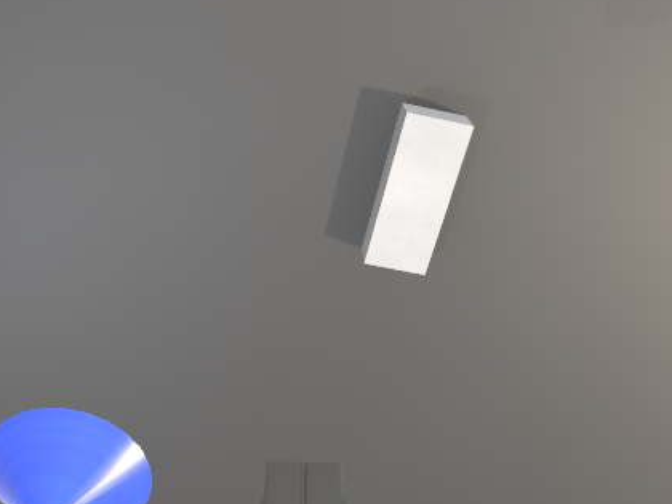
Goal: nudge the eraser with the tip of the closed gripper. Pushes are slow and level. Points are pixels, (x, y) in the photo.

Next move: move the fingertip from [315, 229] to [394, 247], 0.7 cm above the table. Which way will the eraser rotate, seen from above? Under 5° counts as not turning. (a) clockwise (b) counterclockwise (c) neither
b
